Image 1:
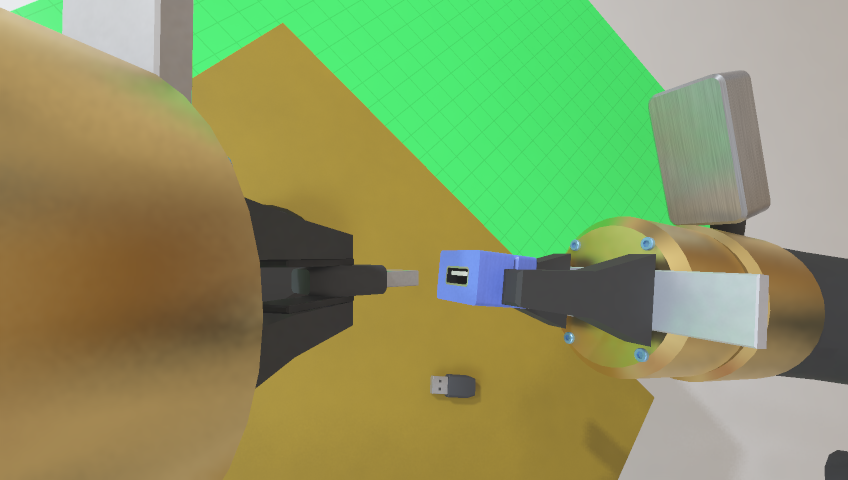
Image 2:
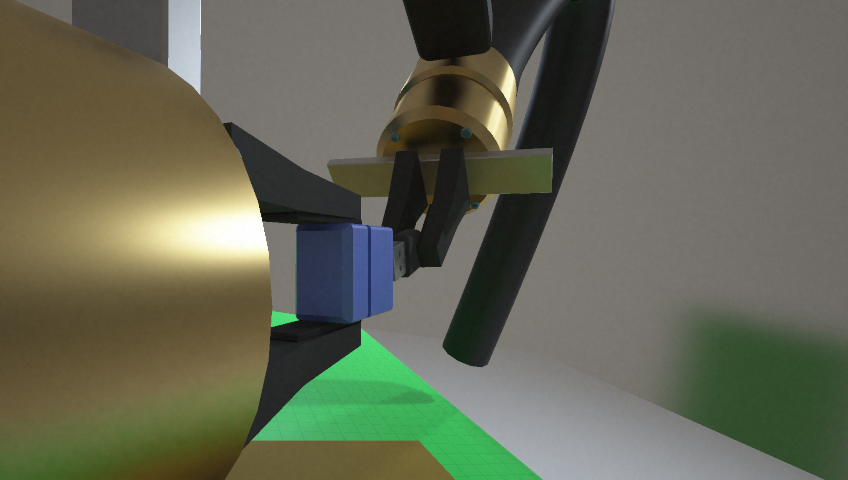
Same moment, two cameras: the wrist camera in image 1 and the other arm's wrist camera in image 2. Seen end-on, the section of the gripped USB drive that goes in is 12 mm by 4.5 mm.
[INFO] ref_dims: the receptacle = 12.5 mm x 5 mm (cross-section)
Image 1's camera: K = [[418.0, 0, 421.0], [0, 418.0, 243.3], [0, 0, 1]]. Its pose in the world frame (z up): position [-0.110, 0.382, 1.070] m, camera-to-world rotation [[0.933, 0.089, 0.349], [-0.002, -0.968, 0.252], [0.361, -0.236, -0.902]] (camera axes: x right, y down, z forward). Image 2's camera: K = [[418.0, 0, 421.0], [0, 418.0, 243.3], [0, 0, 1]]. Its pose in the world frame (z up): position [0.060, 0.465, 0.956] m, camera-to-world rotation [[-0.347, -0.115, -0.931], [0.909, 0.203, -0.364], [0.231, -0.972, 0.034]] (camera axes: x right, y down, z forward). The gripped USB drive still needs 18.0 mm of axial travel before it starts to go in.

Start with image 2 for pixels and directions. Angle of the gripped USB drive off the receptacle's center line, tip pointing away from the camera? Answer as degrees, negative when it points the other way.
-4.7

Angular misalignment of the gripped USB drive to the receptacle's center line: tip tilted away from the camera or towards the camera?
towards

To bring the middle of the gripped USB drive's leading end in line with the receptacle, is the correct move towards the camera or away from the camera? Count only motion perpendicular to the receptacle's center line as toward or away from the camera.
towards
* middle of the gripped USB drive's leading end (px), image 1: x=407, y=277
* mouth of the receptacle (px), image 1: x=456, y=275
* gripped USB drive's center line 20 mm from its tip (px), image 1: x=348, y=279
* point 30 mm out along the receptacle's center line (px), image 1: x=369, y=267
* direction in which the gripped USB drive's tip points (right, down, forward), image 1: [0.79, 0.02, 0.61]
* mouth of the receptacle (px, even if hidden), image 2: x=367, y=268
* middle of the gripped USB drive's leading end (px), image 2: x=388, y=264
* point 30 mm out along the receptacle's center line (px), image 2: x=407, y=264
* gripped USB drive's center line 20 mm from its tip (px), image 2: x=406, y=252
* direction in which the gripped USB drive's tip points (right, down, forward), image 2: [-0.27, 0.18, -0.95]
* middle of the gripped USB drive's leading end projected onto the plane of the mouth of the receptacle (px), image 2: x=361, y=266
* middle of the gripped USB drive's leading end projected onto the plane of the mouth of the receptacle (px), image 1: x=457, y=281

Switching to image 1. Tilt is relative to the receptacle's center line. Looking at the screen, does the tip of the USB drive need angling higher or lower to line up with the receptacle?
Lower

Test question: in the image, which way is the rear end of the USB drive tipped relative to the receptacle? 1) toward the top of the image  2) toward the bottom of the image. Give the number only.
2
